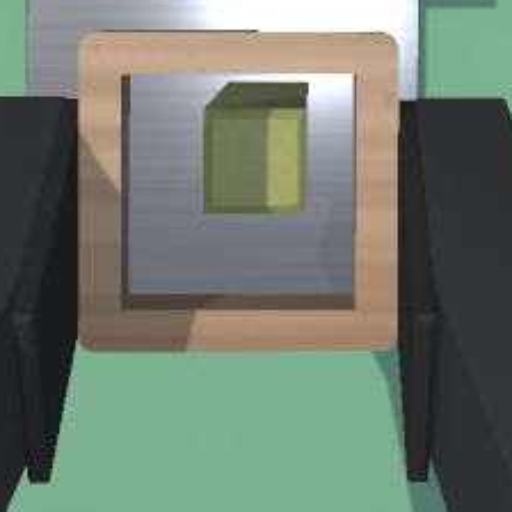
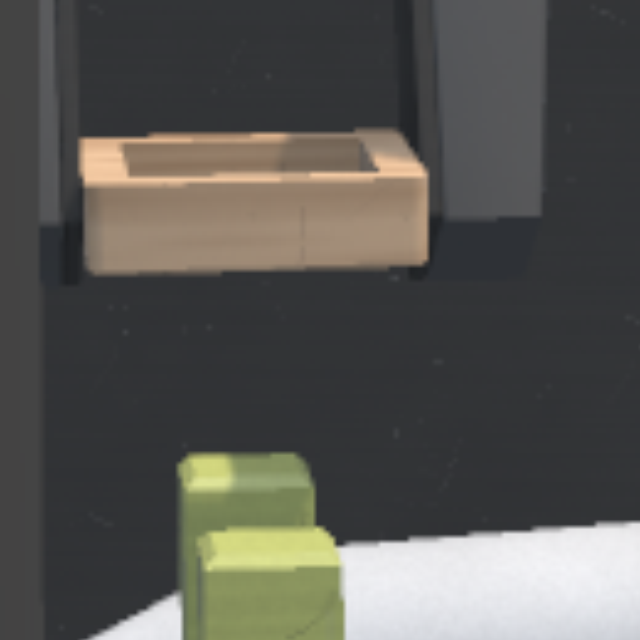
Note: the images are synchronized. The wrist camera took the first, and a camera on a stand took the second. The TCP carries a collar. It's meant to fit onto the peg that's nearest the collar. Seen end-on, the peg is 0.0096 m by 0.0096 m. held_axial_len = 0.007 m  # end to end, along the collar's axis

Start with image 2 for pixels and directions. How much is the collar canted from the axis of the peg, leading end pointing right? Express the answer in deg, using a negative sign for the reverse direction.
+1
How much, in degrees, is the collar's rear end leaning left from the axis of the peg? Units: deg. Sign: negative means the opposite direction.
+1
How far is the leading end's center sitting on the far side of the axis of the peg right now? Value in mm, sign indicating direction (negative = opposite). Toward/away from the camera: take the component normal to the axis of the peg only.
-0.1
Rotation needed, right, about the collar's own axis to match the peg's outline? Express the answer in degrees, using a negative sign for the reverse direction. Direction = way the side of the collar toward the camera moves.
0
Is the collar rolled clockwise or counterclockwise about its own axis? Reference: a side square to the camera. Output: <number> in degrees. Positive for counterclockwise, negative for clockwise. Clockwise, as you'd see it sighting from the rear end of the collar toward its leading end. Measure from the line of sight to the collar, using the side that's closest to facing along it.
+3
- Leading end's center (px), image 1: (241, 182)
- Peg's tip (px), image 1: (255, 162)
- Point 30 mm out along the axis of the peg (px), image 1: (242, 204)
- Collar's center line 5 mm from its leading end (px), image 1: (239, 189)
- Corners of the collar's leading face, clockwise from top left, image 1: (89, 29), (393, 30), (391, 333), (88, 334)
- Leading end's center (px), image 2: (249, 244)
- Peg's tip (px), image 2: (245, 465)
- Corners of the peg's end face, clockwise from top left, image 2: (189, 456), (294, 453), (301, 474), (195, 477)
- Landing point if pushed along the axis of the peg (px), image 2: (253, 465)
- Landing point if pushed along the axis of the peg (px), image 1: (248, 161)
